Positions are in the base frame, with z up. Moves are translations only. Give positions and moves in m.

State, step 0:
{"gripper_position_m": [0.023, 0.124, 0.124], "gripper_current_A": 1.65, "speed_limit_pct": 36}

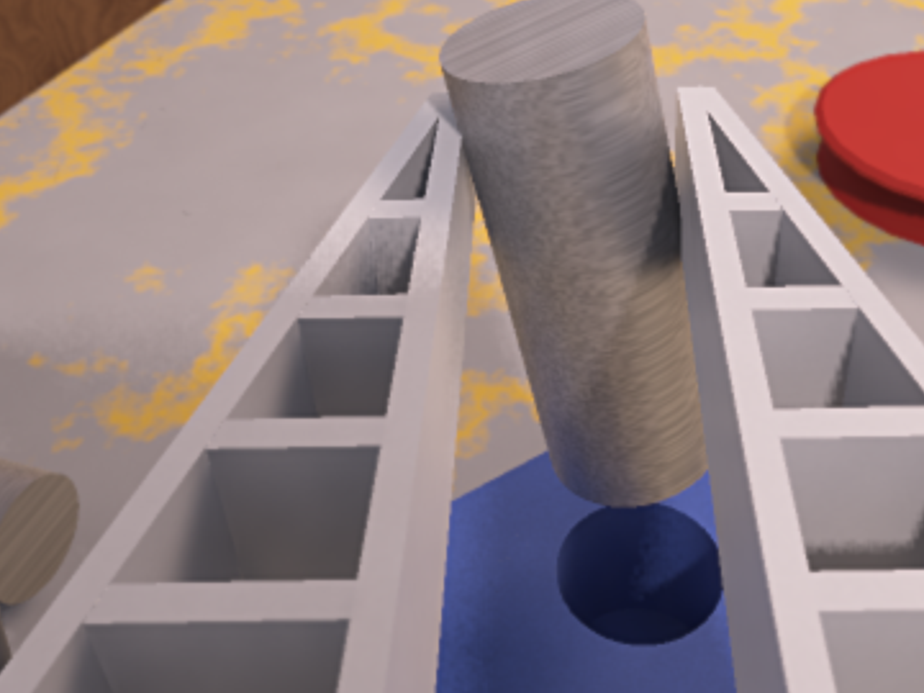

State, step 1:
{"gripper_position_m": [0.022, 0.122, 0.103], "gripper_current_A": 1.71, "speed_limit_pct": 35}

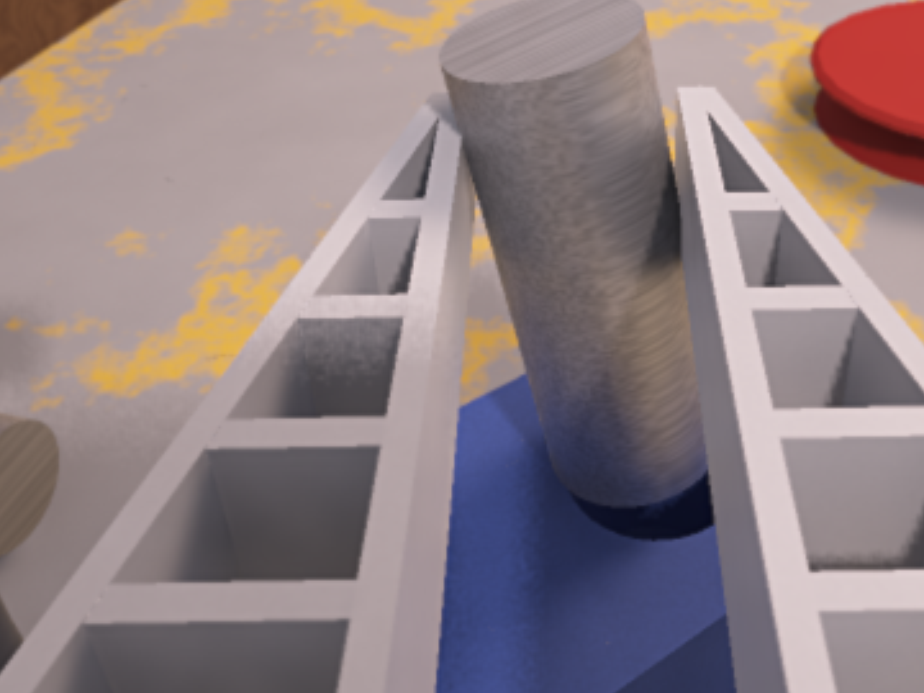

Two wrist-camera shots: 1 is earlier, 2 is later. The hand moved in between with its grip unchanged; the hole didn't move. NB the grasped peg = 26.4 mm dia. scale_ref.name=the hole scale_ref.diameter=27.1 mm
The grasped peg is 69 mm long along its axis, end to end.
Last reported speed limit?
35%
